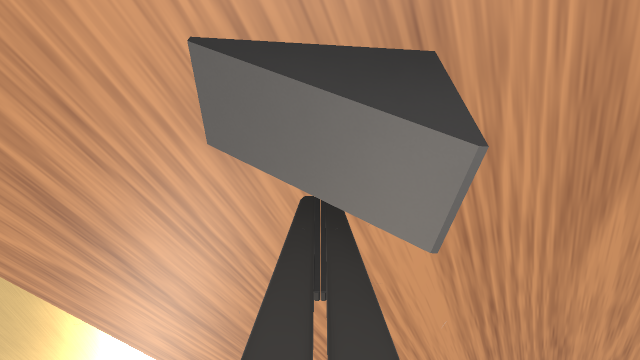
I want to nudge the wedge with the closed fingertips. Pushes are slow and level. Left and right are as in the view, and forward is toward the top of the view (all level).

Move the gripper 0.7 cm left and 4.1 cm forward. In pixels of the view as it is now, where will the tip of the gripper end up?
[297, 103]

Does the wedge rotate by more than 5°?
Yes.
